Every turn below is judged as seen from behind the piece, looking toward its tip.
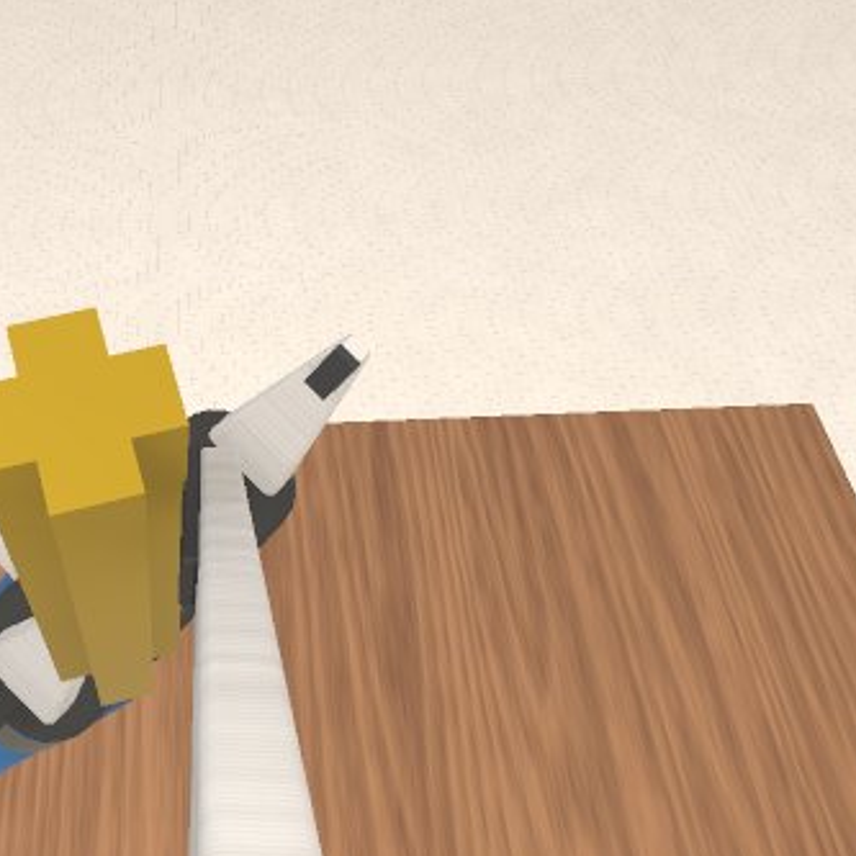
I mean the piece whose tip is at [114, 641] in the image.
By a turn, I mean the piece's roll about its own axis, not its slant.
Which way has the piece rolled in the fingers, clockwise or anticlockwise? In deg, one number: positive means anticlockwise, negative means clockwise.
+17
